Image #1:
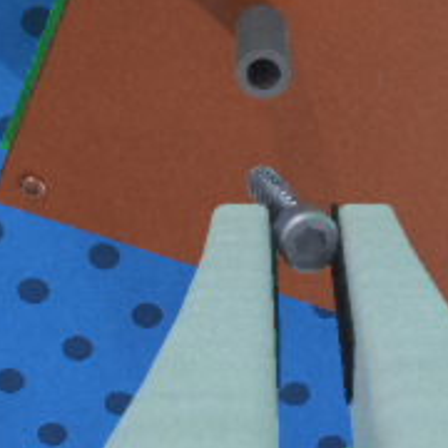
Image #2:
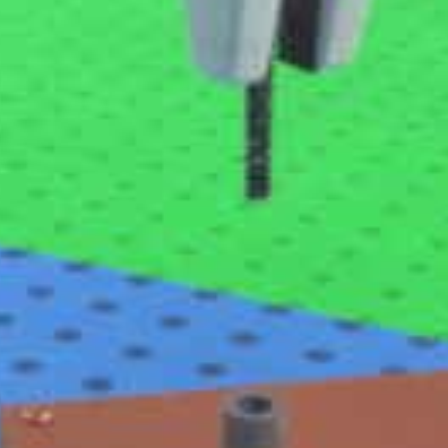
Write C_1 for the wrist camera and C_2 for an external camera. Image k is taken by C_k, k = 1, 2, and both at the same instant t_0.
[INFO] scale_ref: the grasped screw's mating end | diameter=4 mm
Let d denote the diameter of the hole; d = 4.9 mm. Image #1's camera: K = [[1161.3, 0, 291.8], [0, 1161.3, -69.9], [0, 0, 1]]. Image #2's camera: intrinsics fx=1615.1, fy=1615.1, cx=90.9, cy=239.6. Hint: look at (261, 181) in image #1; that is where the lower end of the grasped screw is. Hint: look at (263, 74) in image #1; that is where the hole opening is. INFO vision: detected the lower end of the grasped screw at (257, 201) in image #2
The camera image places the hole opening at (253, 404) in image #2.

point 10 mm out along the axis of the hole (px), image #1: (264, 109)
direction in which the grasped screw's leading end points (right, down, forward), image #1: [-0.24, -0.06, 0.97]
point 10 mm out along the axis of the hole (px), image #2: (256, 332)
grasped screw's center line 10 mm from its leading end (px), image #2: (258, 116)
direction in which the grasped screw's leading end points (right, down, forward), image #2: [-0.01, 1.00, 0.02]
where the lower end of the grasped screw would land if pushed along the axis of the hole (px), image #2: (249, 405)
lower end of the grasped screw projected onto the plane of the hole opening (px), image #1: (258, 74)

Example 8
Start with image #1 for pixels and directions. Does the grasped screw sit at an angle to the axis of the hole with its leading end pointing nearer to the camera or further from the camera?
further

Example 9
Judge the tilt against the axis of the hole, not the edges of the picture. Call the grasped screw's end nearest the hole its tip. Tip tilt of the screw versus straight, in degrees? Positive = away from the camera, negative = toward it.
+17°

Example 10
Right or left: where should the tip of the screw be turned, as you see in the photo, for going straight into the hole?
right

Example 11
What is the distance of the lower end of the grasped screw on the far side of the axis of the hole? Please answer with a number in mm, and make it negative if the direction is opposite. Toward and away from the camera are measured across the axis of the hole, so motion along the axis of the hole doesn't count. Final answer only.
0.0

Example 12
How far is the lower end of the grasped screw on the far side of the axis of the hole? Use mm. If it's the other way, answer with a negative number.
0.0
